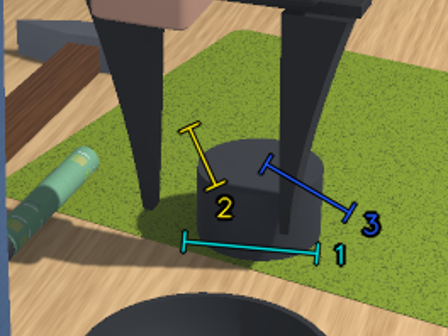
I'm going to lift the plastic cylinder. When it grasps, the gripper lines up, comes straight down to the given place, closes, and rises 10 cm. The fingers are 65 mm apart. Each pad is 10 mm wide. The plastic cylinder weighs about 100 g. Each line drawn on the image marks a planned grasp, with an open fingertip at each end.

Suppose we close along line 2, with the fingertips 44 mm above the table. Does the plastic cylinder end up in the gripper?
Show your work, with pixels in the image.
Open fingertips: (189, 127) and (215, 185)
Way in: clear.
Between the pads: nothing. They close 8 mm short of it.
Answer: No.
